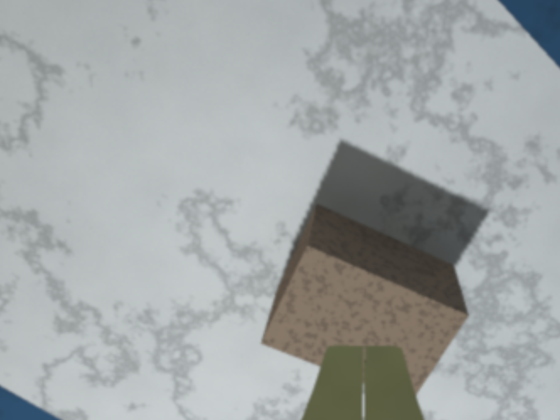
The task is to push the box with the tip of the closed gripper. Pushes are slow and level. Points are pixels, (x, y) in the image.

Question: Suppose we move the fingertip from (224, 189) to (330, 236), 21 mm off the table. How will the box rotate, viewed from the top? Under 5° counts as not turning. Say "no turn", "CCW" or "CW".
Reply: CW
